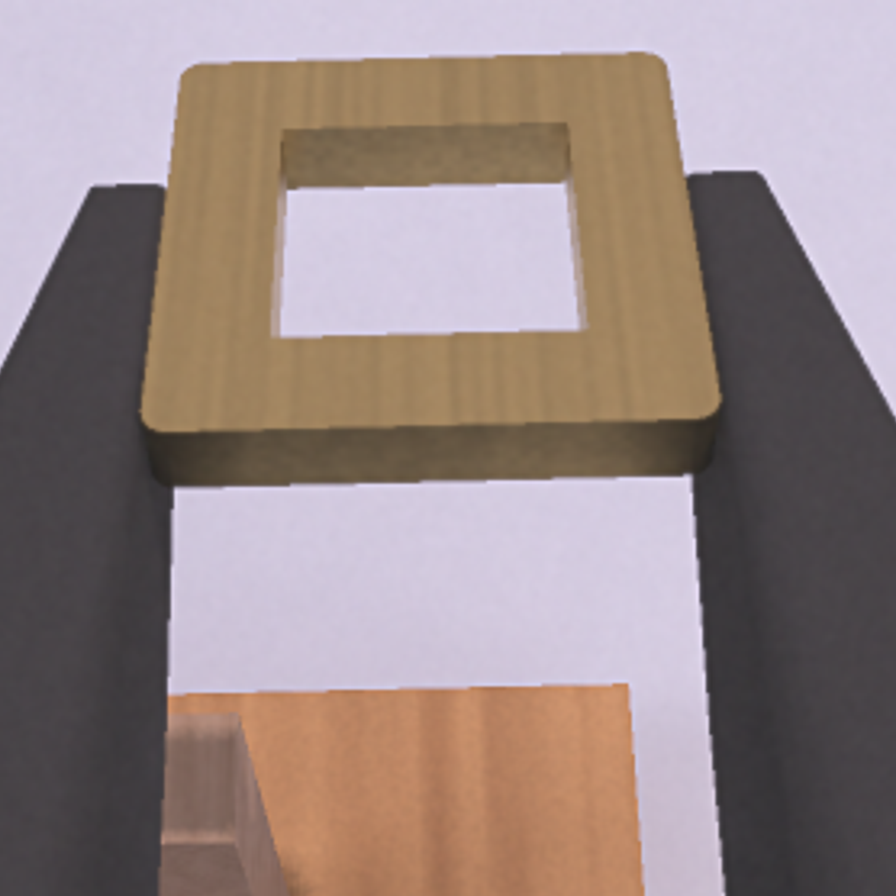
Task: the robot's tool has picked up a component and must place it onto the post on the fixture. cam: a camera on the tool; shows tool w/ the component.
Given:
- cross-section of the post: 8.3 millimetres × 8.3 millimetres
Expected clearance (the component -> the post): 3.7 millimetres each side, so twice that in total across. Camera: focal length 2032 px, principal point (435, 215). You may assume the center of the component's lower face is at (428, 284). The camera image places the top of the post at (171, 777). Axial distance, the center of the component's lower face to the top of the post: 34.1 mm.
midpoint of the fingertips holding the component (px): (426, 209)
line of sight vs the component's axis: 45°
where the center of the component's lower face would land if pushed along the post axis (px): (433, 537)
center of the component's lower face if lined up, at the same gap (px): (90, 572)

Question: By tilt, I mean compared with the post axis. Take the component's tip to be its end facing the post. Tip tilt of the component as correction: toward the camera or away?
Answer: As correction, the tip should be tilted 14° away from the camera.

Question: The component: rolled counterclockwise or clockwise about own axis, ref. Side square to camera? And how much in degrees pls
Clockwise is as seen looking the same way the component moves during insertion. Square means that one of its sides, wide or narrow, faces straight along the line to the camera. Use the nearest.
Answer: 0°

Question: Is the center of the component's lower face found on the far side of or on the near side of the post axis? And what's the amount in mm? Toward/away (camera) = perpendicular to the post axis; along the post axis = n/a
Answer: 12.8 mm to the far side

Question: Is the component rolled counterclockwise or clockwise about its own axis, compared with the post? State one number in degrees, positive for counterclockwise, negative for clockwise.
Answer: 0

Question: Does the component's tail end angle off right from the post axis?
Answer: yes

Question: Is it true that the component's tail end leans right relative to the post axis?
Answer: yes
